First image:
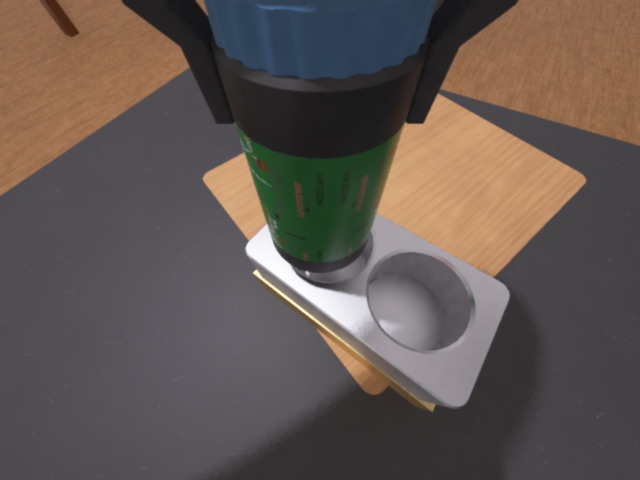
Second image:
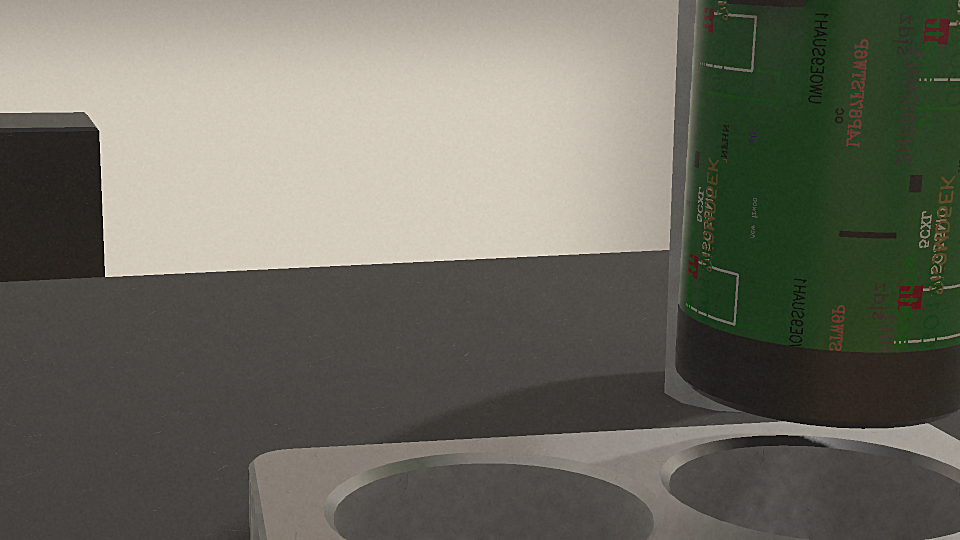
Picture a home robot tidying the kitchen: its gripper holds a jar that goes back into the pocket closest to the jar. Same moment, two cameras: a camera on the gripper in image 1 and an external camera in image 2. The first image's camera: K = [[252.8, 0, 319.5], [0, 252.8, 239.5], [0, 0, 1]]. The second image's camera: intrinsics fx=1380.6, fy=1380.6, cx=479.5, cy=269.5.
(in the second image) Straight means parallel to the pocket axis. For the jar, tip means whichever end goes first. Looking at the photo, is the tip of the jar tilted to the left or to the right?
To the left.

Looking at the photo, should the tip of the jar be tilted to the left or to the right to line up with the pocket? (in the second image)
To the right.

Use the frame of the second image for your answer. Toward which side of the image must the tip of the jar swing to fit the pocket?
Right

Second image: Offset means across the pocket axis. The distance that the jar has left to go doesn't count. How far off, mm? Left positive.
1.4 mm

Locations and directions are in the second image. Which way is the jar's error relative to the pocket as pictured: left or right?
Left

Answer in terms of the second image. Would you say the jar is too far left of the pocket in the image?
Yes

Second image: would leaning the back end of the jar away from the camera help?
yes

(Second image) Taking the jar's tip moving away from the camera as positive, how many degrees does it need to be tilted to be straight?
-2°

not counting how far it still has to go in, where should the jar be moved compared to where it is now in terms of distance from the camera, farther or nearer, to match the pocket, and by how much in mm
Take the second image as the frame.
nearer, 7.8 mm

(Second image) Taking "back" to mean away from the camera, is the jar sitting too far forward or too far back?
too far back
